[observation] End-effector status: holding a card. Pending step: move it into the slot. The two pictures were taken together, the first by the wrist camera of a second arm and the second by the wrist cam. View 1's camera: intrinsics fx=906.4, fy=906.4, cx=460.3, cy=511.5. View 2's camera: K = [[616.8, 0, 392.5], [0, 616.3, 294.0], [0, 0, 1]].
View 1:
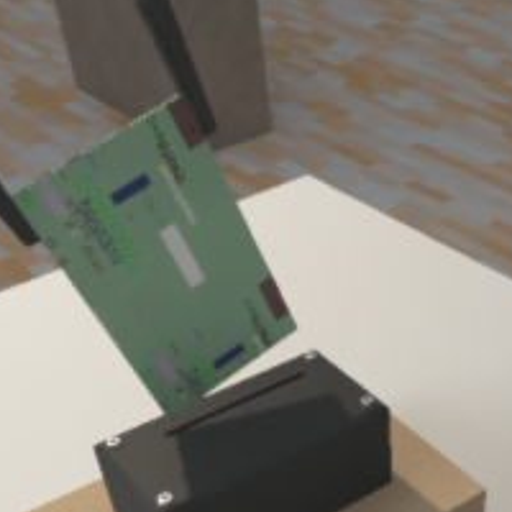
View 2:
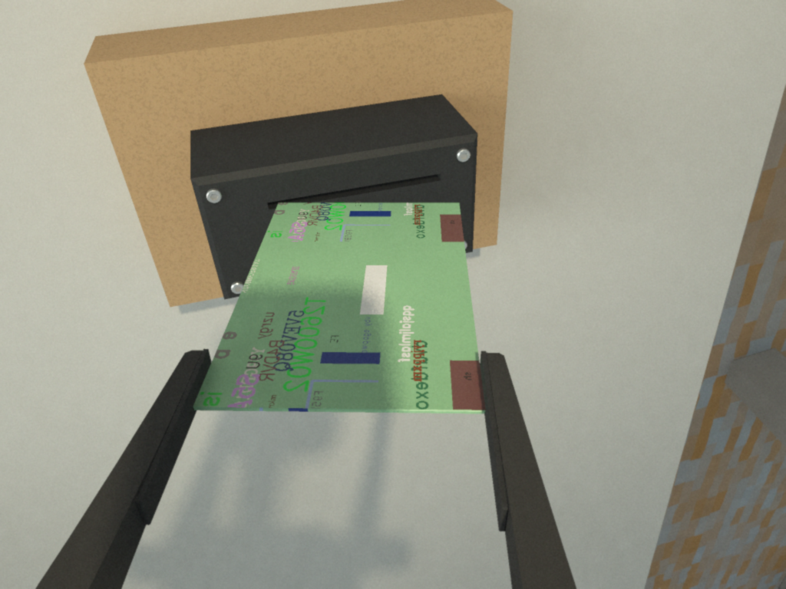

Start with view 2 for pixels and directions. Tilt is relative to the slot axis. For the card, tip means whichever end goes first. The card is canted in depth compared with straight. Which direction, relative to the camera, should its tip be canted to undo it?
Toward the camera

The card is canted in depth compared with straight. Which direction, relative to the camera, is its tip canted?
Away from the camera

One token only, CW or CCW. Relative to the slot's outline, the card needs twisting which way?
CCW

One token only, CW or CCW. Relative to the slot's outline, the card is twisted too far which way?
CW

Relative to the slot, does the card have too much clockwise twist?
Yes.

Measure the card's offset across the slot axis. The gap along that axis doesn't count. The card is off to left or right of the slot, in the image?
Right

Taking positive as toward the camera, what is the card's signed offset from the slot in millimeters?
+0.9 mm

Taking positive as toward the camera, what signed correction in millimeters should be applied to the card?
-0.9 mm

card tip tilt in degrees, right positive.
14
